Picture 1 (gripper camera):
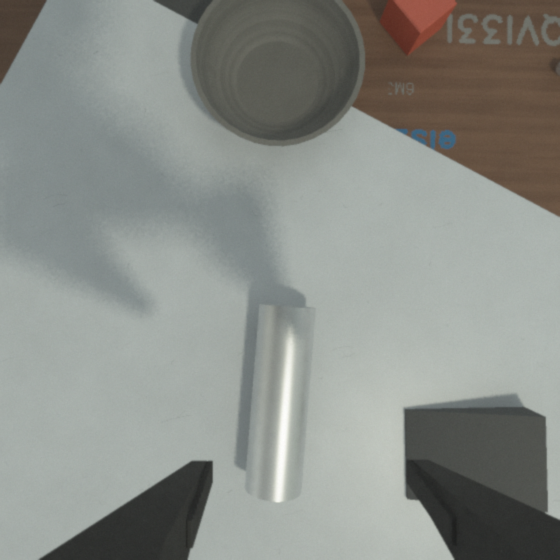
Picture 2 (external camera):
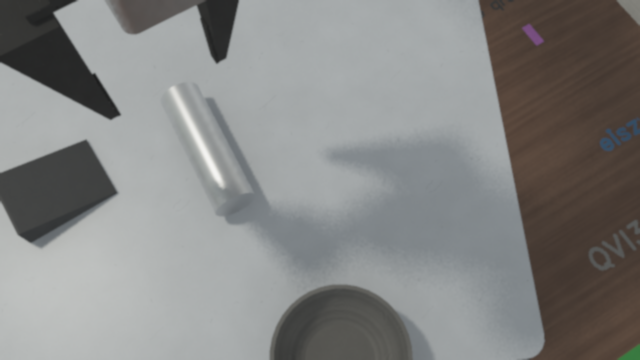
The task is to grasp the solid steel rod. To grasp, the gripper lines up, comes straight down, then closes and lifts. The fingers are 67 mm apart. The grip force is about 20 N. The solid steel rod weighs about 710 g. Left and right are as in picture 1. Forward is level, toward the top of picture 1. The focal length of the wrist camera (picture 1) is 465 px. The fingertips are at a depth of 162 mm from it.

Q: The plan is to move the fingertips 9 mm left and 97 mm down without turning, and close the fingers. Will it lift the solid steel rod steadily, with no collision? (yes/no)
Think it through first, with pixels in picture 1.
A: Open fingertips: (219, 402) and (339, 401)
Their height above the table: 28 mm
Way in: clear.
The fingers overlap it by 5 mm from their tips.
They meet a corner or a slope.
That's too steep for friction to hold.
Answer: no

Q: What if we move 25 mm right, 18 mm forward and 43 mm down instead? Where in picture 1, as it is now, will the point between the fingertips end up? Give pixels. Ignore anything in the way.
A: (359, 391)

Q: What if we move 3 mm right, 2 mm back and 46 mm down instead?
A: (307, 435)

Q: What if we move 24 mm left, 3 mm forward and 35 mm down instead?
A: (245, 431)

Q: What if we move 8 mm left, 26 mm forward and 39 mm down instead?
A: (284, 375)
